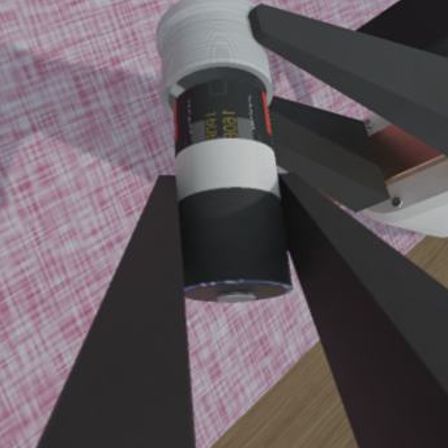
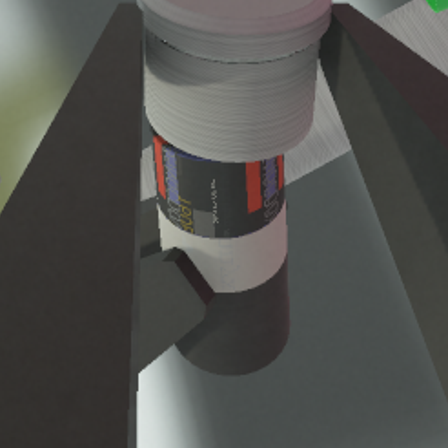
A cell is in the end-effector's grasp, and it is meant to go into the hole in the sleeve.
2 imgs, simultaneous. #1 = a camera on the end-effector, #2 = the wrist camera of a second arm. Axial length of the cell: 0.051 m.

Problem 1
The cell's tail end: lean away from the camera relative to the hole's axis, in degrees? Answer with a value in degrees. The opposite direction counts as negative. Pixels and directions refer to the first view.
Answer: 6

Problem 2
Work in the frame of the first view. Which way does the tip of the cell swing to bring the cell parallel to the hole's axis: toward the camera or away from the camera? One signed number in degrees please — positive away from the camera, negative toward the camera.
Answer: 6

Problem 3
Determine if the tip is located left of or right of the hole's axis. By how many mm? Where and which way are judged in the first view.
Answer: Right, 1 mm

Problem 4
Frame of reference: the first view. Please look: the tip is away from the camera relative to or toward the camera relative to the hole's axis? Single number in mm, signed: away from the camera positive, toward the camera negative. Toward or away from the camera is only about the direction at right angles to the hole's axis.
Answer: -3

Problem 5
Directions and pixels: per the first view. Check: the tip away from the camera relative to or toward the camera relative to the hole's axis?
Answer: Toward
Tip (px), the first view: [219, 104]
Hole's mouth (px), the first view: [217, 98]
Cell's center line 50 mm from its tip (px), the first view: [235, 293]
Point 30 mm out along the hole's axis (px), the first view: [226, 193]
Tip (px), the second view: [215, 117]
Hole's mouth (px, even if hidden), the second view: [228, 104]
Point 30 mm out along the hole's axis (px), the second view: [223, 228]
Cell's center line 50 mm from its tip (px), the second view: [228, 321]
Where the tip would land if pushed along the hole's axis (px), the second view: [215, 100]
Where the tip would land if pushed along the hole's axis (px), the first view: [218, 92]
